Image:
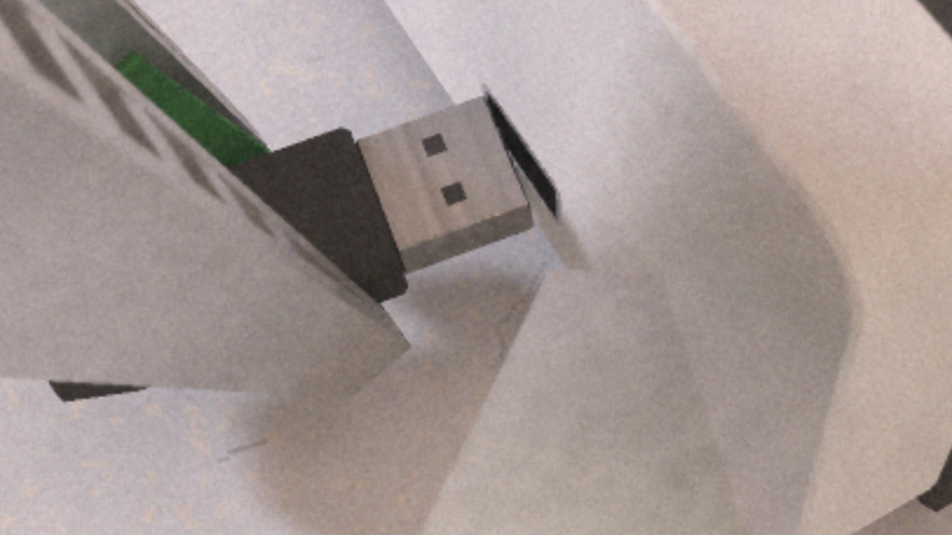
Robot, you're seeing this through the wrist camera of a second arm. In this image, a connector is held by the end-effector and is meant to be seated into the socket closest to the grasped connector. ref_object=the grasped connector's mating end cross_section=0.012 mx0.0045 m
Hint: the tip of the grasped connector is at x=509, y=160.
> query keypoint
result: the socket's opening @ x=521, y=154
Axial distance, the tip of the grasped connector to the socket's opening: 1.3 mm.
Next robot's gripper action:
Swing the connector's tail end 6 degrees down in the image and 9 degrees towards the camera, pivoting on its tip. Then guide it straight in.
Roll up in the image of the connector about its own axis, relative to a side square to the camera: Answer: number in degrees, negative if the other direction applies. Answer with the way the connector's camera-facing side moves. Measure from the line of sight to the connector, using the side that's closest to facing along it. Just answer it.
33
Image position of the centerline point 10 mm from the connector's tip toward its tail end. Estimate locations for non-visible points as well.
x=401, y=199
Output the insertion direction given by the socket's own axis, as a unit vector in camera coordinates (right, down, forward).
[0.86, -0.45, 0.22]
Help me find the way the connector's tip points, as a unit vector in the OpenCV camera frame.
[0.93, -0.35, 0.09]
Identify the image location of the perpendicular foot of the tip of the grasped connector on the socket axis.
x=509, y=161
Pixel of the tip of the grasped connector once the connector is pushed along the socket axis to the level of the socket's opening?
x=522, y=154
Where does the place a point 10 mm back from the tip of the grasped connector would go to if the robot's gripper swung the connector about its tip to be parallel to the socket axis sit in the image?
x=407, y=210
